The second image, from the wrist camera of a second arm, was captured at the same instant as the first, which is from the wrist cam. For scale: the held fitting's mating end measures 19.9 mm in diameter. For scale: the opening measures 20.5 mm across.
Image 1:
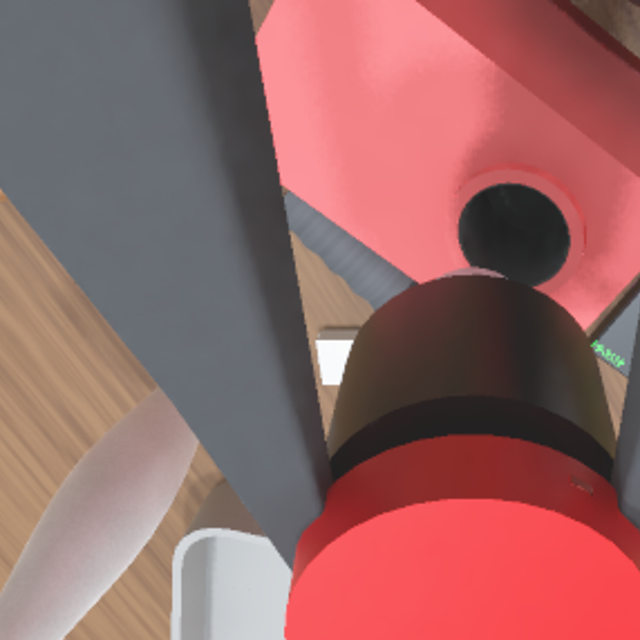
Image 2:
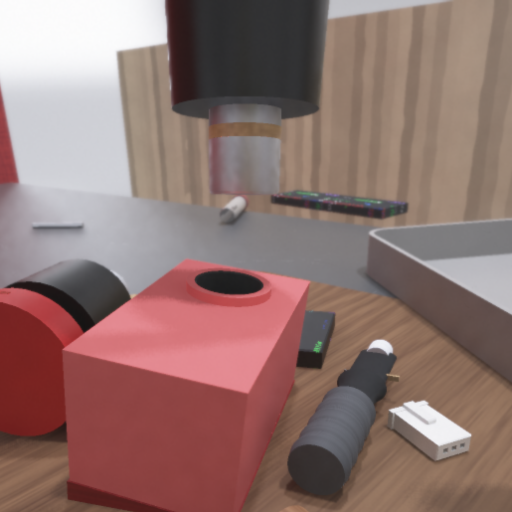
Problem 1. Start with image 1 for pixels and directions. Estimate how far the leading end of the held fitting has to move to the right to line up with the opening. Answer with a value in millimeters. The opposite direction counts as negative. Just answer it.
1.3
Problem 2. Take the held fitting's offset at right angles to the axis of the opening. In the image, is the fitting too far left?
Yes
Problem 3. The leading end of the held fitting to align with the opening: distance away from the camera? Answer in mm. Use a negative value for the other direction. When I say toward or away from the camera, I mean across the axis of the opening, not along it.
-1.9
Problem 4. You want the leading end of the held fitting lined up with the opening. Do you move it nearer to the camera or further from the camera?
nearer
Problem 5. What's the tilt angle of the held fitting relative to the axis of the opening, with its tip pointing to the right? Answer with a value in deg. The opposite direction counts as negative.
-12
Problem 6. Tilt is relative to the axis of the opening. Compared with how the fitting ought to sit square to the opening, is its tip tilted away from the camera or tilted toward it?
Away from the camera
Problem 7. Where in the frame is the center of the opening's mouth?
[513, 237]
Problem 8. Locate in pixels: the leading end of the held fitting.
[471, 317]
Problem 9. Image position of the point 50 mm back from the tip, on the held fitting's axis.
[471, 502]
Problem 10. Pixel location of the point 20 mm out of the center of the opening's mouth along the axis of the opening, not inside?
[491, 291]
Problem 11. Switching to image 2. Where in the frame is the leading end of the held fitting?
[244, 194]
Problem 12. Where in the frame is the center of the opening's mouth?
[229, 282]
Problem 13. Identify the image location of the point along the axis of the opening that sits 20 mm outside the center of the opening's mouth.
[235, 217]
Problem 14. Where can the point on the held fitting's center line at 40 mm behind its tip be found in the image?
[246, 36]
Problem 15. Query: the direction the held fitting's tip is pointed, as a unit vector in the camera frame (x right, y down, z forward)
[-0.01, 0.96, 0.27]
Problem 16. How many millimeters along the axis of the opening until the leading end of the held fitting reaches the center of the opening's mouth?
27.1 mm
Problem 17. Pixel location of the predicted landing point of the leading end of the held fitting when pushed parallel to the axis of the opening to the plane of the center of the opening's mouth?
[235, 284]
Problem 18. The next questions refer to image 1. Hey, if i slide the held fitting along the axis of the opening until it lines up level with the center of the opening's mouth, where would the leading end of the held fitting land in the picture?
[503, 242]
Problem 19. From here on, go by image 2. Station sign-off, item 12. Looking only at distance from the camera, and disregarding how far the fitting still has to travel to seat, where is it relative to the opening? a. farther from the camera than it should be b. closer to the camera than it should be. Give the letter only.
b
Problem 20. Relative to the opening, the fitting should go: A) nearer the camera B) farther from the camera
B
